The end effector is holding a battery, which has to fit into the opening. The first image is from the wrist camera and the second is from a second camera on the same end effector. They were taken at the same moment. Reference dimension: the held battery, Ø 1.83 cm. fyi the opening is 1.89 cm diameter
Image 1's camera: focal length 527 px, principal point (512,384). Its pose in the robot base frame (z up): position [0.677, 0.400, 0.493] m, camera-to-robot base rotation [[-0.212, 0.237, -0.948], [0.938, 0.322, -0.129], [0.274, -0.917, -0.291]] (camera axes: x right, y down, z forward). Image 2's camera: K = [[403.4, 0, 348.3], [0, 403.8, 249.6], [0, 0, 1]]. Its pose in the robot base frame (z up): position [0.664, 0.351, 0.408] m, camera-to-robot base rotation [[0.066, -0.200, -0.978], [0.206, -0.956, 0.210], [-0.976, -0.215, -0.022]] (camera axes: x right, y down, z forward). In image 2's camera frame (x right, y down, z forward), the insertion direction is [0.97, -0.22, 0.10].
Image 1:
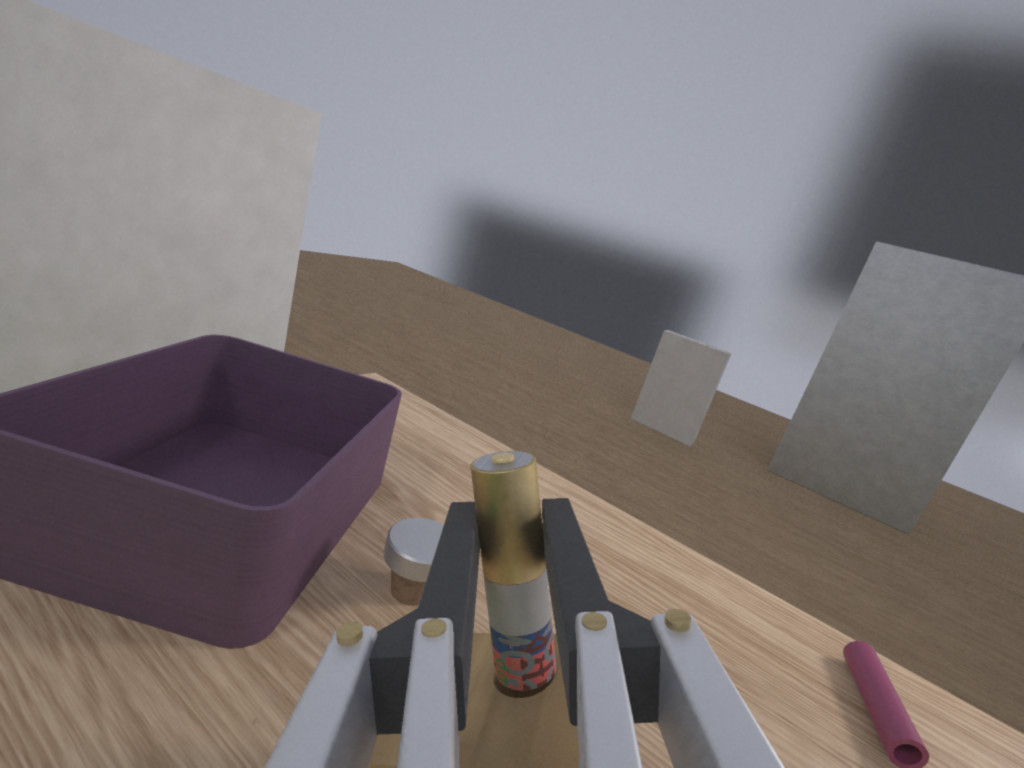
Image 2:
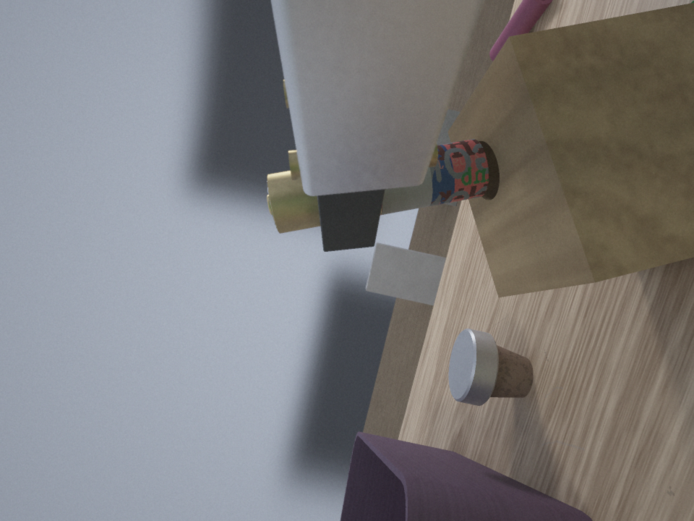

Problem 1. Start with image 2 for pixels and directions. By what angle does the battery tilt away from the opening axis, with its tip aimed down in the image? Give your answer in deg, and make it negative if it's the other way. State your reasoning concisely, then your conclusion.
Tip at (476,168)
50 mm back along its center line: (321,196)
If it were straight, that would be at (322,201)
The difference has a component of 6.2 px up in the image
At about 3.29 px/mm, that's 6.2 / 3.29 = 1.9 mm
Its back end leans asin(1.9 / 50) = 2° that way, so its tip points down in the image
Answer: 2
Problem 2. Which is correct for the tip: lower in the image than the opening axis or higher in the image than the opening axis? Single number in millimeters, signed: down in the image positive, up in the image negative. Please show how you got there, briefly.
Tip at (476,168), opening at (484,171)
Gap along the axis ≈ 2.5 mm
Pushed straight in, it lands at (484,166)
Its miss has a component of 4.3 px up in the image
Scale that way ≈ 3.17 px/mm
Offset = 4.3 / 3.17 = 1.4 mm
Answer: -1.4
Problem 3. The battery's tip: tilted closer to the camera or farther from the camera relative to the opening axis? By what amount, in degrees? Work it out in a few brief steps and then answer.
If it were straight, the battery would be seen about 65° from end-on
It's seen about 68° from end-on
Its back end leans 68 - 65 = 3° farther from the camera, so its tip points closer to the camera
Answer: Closer, 3 degrees
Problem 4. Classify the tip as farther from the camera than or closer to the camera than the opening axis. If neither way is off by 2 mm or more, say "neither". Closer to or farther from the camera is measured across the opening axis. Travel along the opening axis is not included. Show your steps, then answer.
Image 2: tip at (476,168), opening at (484,171)
Image 1: tip at (525,668), opening at (524,673)
Let g be the gap along the axis, d the offset away from image 2's camera, and s the offset downward in image 2
s ≈ -1.4 mm
In image 2 it looks 2.0 mm out along the axis: 0.9 g + 0.44 d = 2.0
In image 1 it looks 0.7 mm across the axis (right is positive): 0.59 d - 0.81 s = 0.7
Solving: g = 2.6 mm, d = -0.7 mm
Answer: neither
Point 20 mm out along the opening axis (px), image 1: (513,614)
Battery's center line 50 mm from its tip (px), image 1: (508,511)
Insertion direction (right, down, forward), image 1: [0.16, 0.97, 0.20]
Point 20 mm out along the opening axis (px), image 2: (424,184)
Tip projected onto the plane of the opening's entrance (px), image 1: (526,675)
